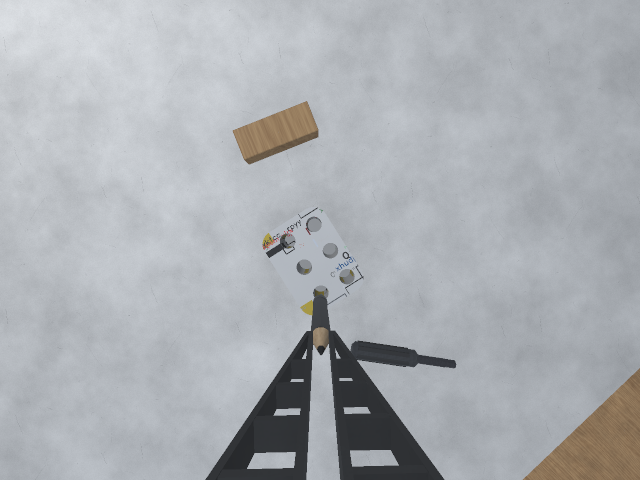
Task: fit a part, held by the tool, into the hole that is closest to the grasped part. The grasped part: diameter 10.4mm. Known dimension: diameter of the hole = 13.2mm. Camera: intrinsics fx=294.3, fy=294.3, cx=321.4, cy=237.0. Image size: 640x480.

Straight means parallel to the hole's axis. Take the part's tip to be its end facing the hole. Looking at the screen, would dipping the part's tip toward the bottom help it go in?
No
